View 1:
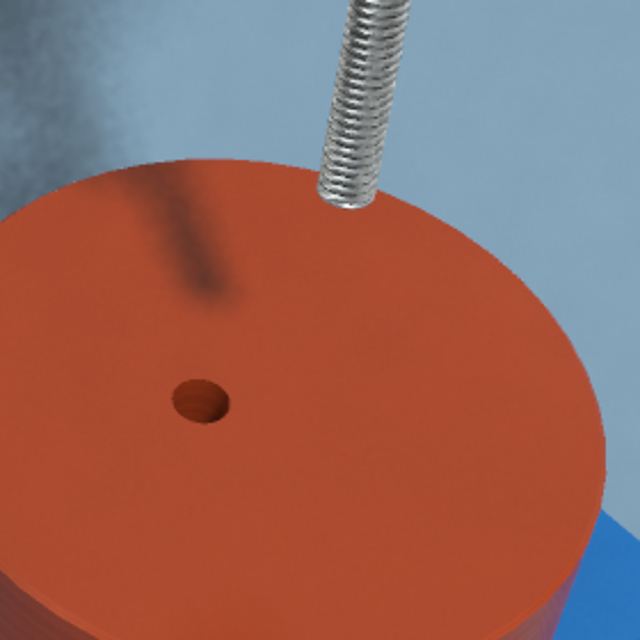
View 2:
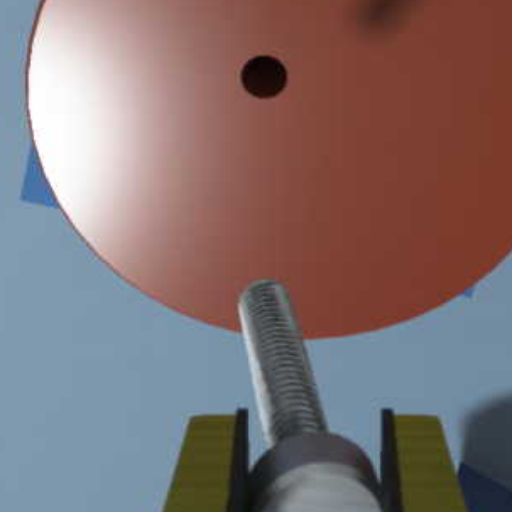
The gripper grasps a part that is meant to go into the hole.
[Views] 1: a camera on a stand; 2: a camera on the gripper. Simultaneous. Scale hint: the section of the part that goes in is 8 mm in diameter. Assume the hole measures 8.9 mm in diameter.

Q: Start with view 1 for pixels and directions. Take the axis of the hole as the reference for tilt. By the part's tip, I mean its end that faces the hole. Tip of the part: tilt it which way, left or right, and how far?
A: 1.9° to the left
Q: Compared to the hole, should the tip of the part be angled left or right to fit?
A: Left.
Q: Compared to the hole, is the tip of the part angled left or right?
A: Right.
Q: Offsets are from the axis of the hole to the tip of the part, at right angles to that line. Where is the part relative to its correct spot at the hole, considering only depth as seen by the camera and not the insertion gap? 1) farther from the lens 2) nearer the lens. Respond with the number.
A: 2
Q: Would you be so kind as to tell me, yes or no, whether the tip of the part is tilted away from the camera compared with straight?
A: No
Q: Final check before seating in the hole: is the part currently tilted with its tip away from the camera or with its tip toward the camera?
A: It is tilted with its tip 10.5° toward the camera.
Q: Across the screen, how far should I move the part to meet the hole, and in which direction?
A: 14.0 mm to the left
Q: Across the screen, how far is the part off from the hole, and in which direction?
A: 14.0 mm to the right
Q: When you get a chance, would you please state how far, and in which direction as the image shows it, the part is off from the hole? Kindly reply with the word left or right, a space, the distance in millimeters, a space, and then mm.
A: right 14.0 mm
